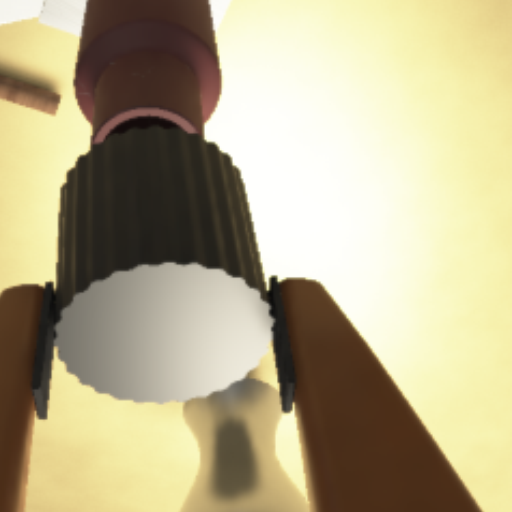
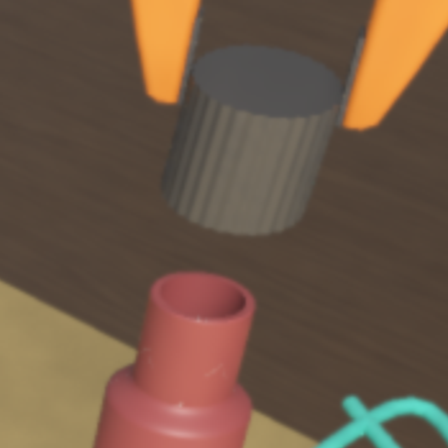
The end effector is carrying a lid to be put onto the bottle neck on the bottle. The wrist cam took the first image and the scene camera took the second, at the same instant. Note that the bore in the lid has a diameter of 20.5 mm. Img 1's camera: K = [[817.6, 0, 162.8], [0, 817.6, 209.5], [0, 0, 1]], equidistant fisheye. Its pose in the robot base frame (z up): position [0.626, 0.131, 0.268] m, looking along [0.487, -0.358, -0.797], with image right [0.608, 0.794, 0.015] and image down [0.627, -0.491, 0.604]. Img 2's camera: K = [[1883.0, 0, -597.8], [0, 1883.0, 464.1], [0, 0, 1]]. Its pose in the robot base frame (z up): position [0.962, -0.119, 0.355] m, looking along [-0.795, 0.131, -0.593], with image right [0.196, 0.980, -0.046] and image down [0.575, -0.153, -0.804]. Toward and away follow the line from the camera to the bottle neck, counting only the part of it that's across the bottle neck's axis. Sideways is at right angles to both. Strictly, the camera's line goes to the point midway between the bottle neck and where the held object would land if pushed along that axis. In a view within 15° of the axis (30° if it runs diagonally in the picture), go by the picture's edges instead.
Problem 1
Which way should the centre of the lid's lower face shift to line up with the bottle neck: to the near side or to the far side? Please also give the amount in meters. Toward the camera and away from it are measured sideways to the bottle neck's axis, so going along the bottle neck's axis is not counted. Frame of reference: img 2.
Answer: 0.005 m to the near side
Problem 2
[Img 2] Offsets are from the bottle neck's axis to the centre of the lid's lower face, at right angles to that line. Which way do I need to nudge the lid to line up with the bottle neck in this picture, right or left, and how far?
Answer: Left, 1 mm
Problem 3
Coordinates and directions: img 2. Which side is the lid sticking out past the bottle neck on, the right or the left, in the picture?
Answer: right
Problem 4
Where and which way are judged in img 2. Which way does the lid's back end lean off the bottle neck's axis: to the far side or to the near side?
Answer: near side
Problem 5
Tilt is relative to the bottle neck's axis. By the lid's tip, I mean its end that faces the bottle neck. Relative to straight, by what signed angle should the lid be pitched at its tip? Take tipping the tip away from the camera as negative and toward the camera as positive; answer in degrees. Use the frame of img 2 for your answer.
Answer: +4°
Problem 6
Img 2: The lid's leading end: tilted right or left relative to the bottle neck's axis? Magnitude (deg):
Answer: 3° left
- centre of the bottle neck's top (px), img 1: [147, 157]
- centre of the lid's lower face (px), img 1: [152, 202]
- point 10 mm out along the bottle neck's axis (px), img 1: [147, 193]
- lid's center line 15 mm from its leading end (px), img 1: [159, 280]
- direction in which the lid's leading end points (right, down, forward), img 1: [-0.07, -0.66, 0.75]
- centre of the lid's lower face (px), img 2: [231, 196]
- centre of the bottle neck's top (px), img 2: [202, 296]
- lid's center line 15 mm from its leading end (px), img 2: [252, 127]
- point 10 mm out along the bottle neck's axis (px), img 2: [213, 251]
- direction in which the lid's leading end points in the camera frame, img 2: [0.03, 0.75, 0.66]
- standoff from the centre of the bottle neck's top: 0.019 m
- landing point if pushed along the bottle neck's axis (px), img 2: [210, 283]
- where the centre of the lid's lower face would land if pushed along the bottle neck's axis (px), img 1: [152, 129]
